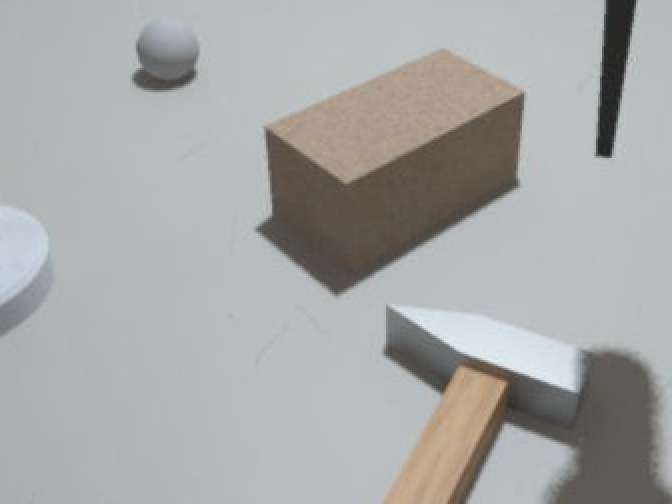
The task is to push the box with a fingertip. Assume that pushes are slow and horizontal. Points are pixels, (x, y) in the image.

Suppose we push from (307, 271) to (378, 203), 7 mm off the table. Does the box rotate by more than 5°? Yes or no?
No
